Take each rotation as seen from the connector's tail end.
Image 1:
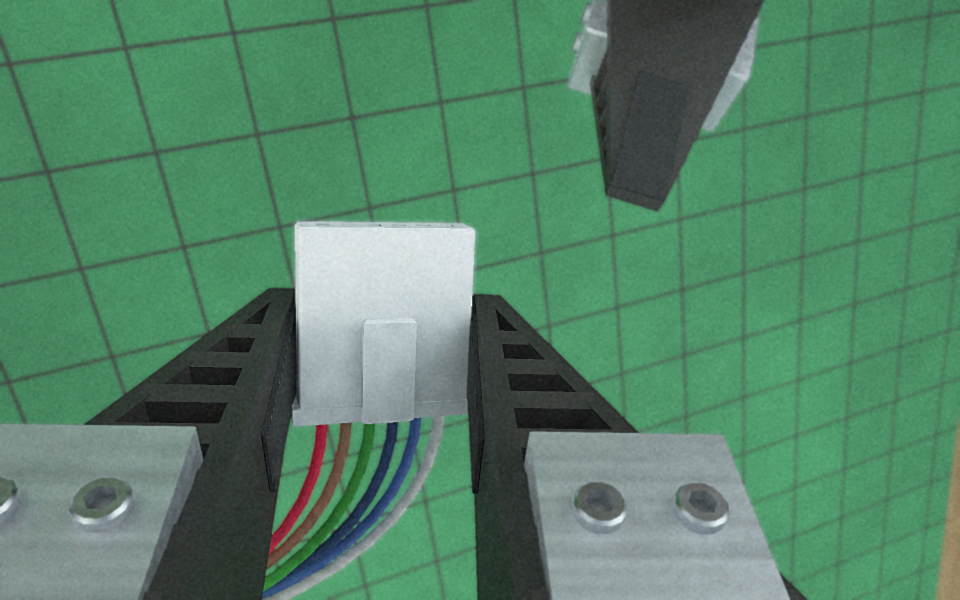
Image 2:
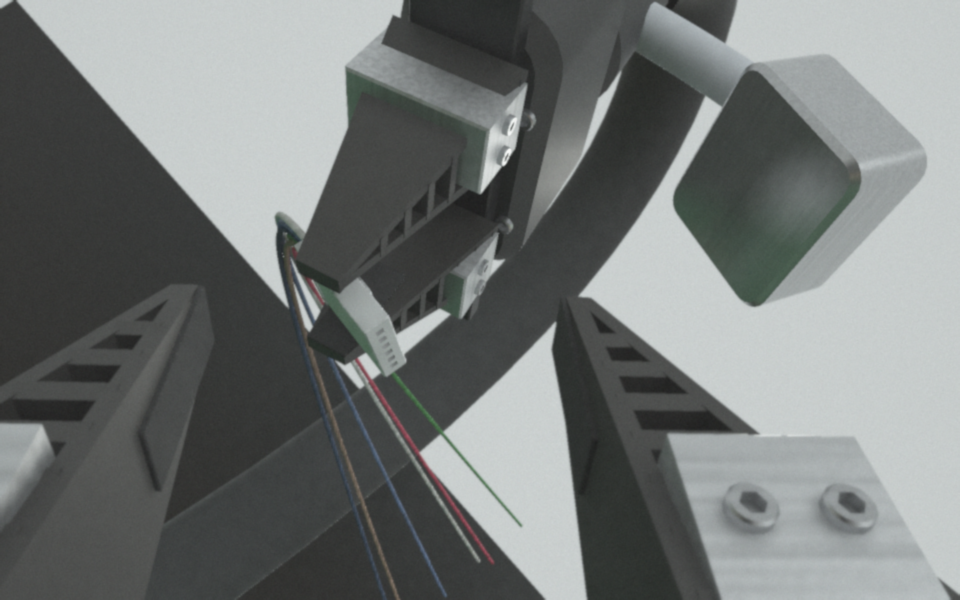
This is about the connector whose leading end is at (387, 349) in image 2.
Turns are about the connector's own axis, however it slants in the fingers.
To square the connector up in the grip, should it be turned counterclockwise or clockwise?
Counterclockwise
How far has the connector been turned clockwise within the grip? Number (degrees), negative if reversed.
13
